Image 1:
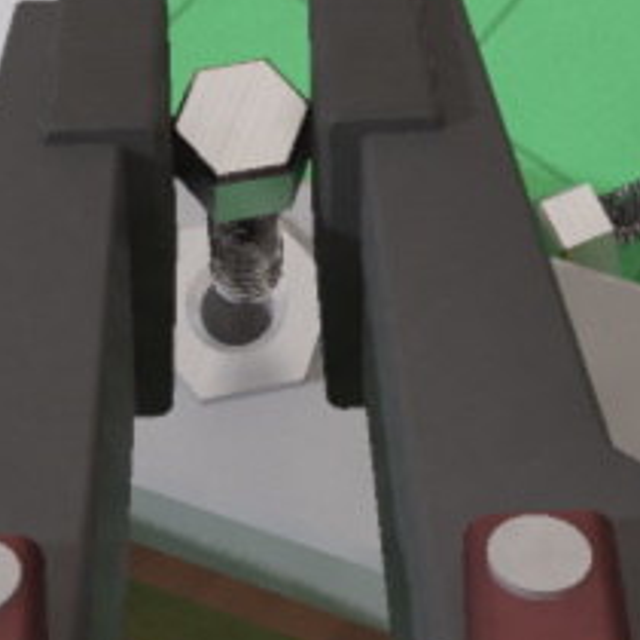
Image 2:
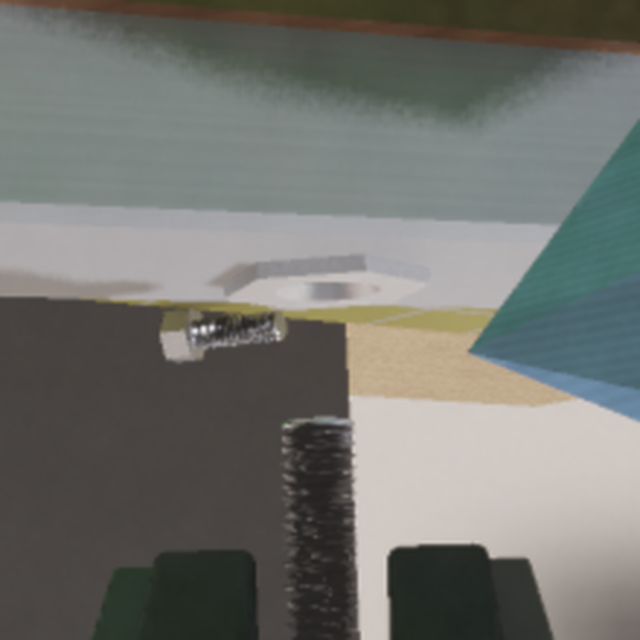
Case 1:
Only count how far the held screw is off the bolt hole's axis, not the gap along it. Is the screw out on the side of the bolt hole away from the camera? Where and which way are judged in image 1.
No
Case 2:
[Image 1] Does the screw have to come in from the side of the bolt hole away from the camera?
No
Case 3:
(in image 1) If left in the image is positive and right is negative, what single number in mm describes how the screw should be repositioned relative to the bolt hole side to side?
+1.0 mm
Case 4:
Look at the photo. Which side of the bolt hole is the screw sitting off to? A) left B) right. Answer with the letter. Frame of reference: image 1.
B
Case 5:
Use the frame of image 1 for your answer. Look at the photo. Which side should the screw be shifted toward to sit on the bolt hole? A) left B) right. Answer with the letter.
A
